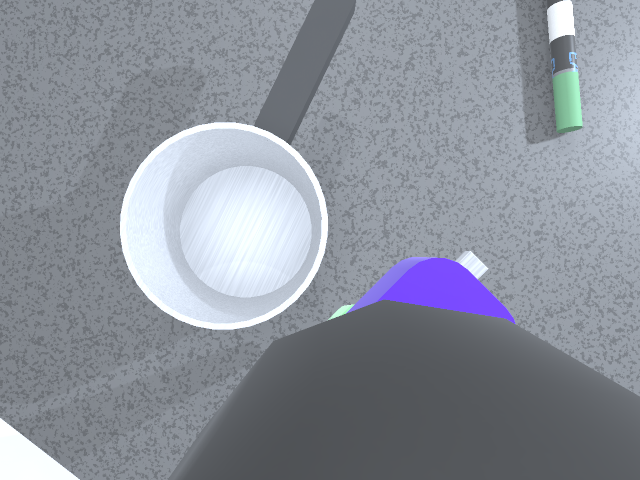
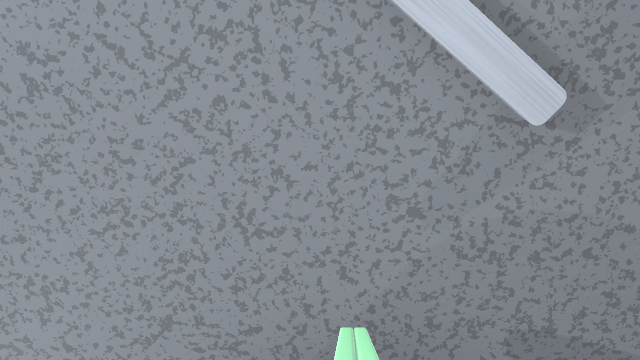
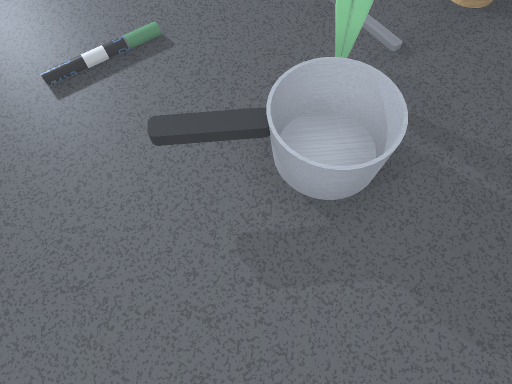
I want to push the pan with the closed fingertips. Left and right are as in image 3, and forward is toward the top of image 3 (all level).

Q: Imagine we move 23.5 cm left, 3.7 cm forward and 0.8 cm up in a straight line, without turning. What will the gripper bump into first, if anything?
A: Nothing
